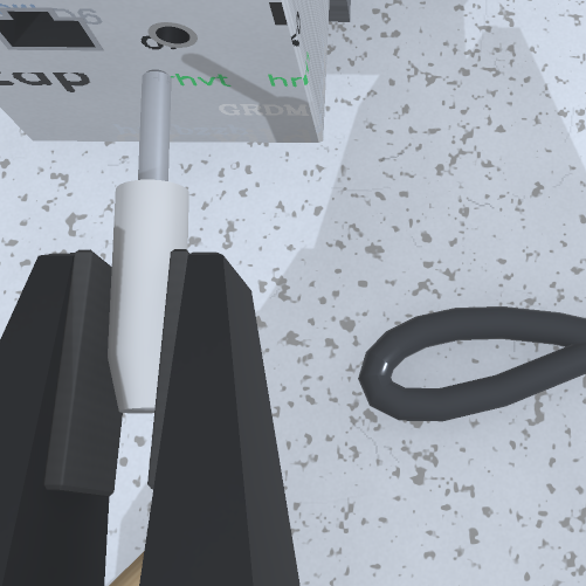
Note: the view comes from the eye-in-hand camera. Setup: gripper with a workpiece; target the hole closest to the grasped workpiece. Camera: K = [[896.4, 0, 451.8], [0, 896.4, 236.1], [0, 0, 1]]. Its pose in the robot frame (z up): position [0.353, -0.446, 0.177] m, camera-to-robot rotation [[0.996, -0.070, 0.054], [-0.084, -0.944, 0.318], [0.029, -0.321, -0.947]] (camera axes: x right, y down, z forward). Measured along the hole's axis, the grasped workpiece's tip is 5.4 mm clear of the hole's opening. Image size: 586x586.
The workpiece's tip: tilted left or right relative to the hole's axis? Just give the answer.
Left
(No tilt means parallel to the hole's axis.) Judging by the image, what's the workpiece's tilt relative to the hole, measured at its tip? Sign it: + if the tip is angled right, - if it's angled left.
-3.7°
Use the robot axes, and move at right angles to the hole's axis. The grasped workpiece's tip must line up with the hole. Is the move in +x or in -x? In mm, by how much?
2.2 mm +x
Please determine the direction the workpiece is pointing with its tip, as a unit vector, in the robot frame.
[0.02, 1.00, 0.03]
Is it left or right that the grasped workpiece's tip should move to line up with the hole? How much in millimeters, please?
1.6 mm right
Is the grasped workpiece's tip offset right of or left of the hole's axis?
Left
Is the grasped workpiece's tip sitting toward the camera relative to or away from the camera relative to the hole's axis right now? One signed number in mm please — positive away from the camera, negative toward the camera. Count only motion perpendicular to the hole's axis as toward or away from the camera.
2.3
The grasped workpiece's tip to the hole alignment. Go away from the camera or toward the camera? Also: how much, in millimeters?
2.3 mm toward
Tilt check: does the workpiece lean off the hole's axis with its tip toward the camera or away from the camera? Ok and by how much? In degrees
0.7° toward
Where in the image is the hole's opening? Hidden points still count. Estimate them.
(173, 35)
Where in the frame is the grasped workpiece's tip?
(156, 74)
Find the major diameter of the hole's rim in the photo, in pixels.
35
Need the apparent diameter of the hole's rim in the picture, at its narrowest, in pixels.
17
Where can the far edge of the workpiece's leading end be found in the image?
(156, 78)
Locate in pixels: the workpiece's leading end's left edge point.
(146, 73)
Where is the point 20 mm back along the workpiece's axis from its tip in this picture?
(152, 205)
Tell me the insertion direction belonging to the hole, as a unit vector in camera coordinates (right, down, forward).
[-0.01, -0.95, 0.32]
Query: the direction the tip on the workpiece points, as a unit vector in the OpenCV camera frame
[-0.06, -0.96, 0.29]
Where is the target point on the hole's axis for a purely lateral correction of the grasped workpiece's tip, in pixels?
(169, 68)
